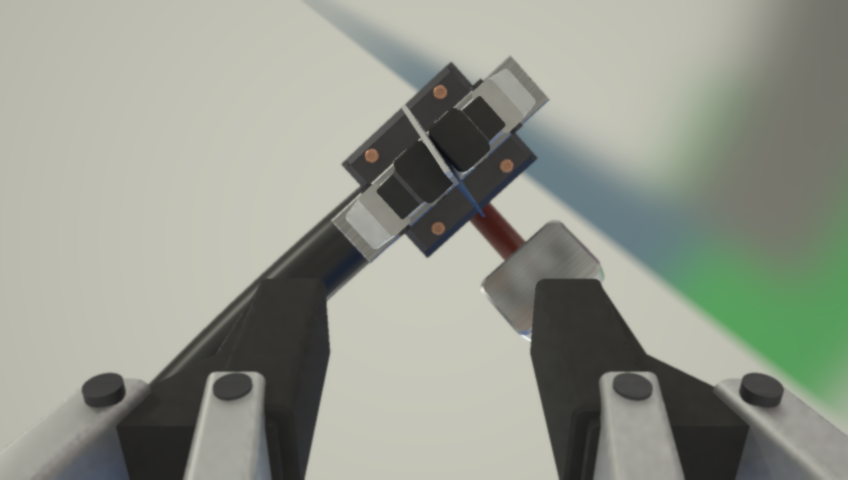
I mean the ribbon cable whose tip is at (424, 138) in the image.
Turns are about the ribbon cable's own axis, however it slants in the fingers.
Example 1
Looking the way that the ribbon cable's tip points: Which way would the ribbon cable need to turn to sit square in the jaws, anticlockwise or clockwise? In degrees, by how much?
8.3° clockwise

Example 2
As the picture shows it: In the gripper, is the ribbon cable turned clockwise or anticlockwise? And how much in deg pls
8.3° clockwise
